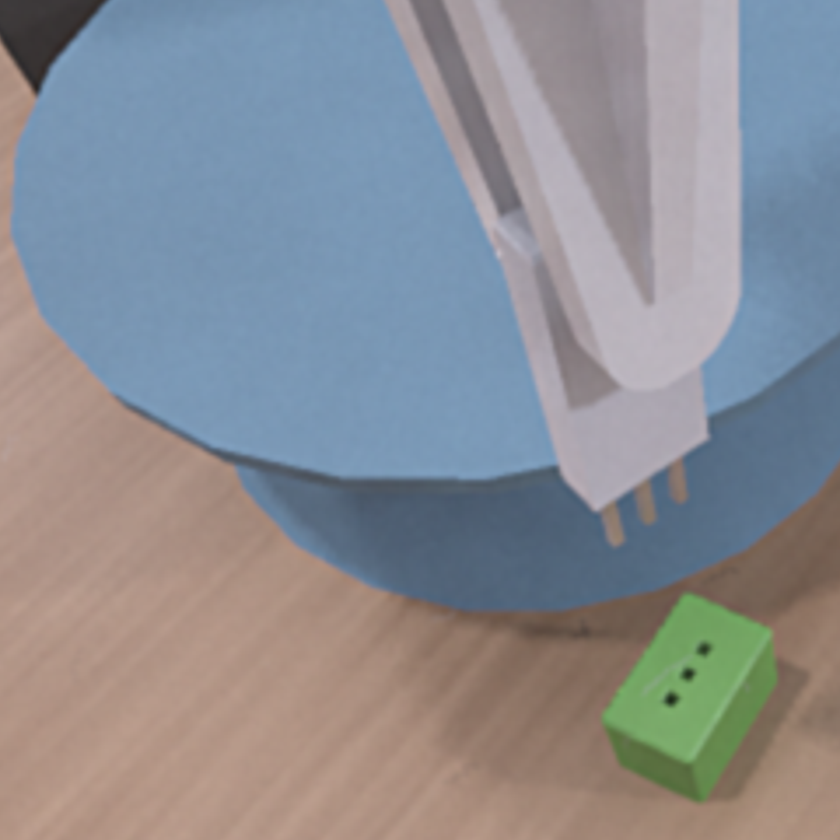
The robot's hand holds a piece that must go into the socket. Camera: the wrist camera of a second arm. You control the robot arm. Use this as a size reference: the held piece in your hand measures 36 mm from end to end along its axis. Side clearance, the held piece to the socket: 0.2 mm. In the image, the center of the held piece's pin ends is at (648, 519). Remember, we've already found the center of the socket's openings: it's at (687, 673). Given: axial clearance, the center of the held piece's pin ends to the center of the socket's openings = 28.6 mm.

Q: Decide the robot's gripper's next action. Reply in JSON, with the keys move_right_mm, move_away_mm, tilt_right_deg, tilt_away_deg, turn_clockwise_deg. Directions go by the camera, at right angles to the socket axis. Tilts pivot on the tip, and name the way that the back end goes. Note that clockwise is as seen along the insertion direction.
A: {"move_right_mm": 0.0, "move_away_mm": -0.1, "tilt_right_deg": -2, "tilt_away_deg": 2, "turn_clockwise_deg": -22}
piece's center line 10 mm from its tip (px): (634, 449)
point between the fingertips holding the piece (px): (631, 325)
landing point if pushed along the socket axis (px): (687, 672)
